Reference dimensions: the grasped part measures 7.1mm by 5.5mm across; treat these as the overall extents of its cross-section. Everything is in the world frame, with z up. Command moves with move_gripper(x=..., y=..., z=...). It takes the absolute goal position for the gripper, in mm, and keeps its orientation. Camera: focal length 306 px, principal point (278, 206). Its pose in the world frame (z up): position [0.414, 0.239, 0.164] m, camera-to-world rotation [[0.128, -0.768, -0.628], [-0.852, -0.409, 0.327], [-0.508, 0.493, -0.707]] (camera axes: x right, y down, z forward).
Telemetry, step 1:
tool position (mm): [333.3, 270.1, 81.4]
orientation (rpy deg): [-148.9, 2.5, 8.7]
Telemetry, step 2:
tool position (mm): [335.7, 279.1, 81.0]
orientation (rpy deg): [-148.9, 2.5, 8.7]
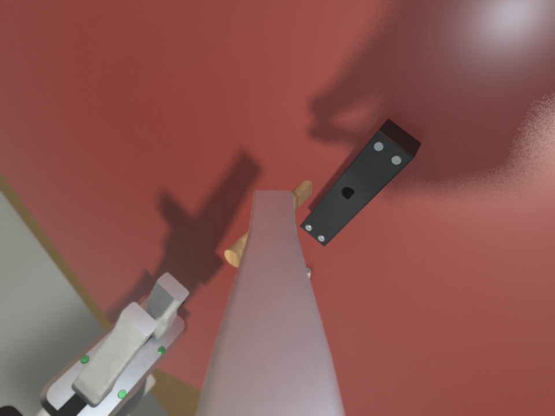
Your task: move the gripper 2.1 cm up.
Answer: move_gripper(x=335.7, y=279.1, z=102.0)
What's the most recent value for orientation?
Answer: [-148.9, 2.5, 8.7]
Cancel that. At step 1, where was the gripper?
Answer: [333.3, 270.1, 81.4]
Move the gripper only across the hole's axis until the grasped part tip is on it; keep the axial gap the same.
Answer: move_gripper(x=322.2, y=266.3, z=81.0)
